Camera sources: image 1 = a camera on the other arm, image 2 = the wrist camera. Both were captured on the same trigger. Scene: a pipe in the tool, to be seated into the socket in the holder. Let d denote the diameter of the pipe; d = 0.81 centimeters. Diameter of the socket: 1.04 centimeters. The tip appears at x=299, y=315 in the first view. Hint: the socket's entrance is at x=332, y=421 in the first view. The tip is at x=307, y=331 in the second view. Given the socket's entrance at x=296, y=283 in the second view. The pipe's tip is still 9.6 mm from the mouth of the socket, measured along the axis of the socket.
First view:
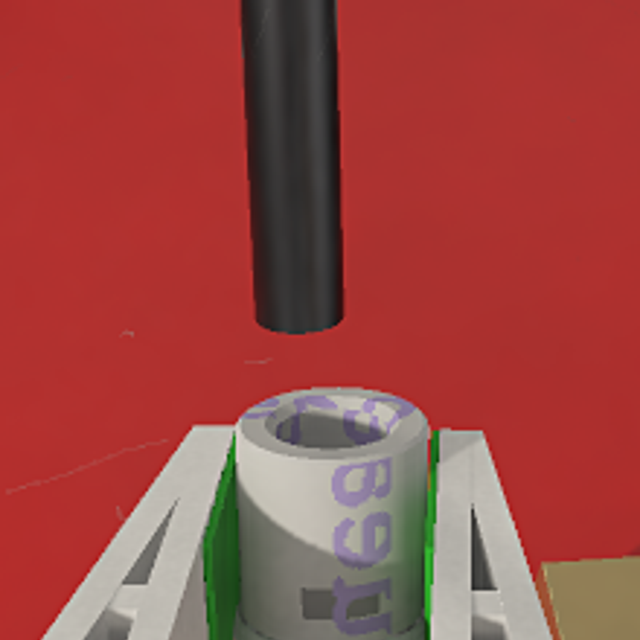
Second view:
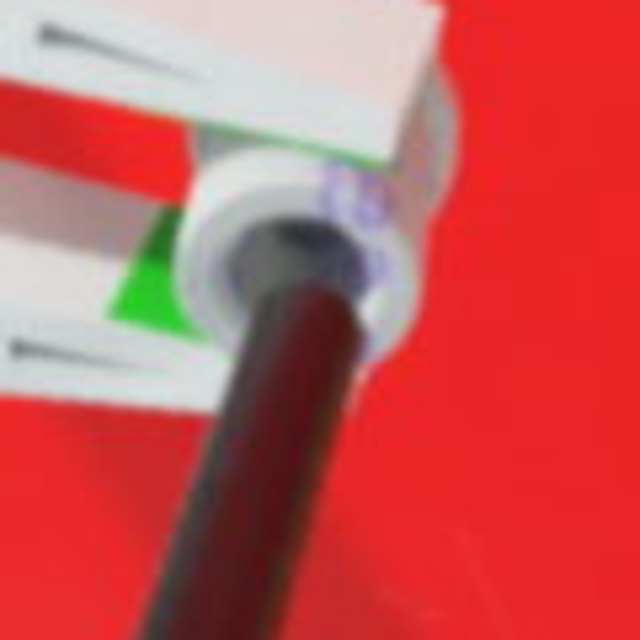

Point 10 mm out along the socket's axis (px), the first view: x=331, y=317
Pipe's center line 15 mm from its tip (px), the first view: x=294, y=156
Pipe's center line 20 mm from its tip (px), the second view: x=249, y=511
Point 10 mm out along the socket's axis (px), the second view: x=281, y=366
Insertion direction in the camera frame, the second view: [0.06, -0.57, 0.82]
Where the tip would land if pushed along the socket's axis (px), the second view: x=321, y=252
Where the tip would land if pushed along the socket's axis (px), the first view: x=301, y=415
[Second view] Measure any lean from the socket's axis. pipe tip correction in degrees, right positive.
-4.8
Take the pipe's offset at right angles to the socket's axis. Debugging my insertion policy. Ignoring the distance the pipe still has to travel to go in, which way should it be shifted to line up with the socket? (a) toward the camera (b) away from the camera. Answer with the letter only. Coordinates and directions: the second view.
b
